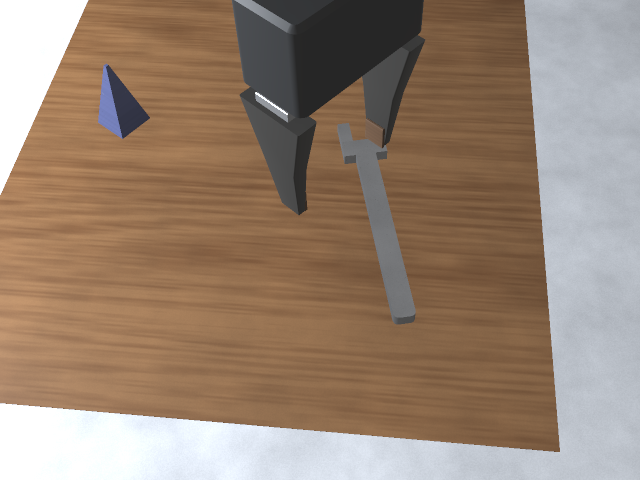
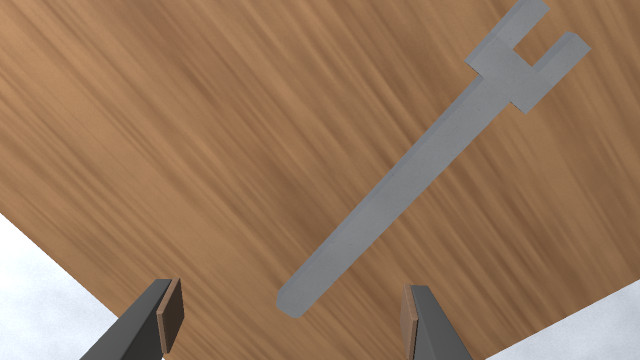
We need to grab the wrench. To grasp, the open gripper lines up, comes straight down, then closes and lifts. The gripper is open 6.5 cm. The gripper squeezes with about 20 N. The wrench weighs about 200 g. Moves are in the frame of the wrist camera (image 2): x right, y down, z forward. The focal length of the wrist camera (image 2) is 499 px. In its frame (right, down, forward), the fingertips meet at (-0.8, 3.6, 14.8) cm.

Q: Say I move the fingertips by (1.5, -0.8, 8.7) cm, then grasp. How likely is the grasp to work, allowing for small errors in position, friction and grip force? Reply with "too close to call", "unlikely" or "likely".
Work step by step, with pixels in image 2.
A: Open fingertips: (264, 237) and (402, 240)
Their height above the table: 0.4 cm
Way in: clear.
The fingers overlap it by 0.4 cm from their tips.
Width at the pads: 3.1 cm
Once gripped, the pads press on it head-on.
Weight: about 200 g
Center of mass: (417, 169), 4.7 cm horizontally from the middle of where it's gripped
The pads can hold that.
Answer: likely

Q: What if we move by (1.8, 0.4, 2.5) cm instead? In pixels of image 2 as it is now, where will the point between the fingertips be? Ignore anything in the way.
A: (347, 293)

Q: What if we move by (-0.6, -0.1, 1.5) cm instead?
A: (277, 285)

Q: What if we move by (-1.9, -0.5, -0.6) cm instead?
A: (224, 288)
